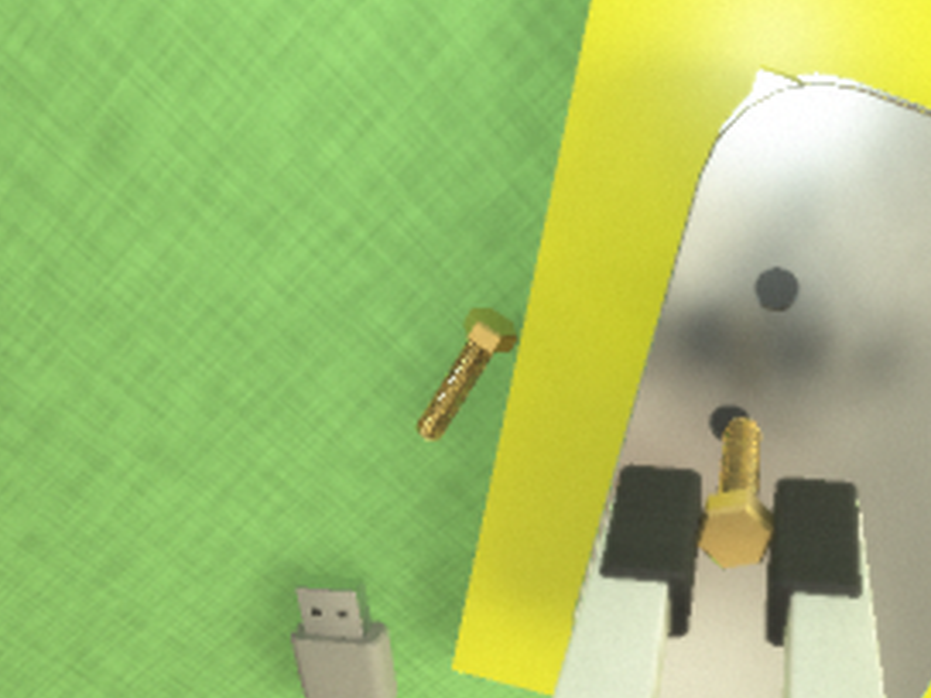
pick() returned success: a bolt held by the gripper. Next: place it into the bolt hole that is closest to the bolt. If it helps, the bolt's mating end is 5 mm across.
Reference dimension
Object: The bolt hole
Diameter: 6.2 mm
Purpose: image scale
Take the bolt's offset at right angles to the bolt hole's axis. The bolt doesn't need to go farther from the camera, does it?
Yes, it does.

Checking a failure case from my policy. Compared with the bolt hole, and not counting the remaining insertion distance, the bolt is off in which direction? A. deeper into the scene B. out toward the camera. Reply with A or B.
B

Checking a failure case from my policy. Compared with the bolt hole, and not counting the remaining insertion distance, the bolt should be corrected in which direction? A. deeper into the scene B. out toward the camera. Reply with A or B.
A

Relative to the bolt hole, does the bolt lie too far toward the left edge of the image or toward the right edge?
It lies too far toward the right edge.

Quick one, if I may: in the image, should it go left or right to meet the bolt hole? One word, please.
left

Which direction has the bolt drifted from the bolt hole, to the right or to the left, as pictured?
It has drifted to the right.
